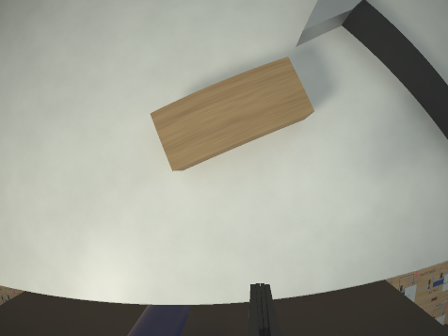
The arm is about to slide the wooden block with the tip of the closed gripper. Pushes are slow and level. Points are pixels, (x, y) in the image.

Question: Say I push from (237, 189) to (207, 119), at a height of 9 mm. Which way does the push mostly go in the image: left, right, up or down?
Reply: up

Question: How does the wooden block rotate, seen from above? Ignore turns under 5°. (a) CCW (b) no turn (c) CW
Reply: c
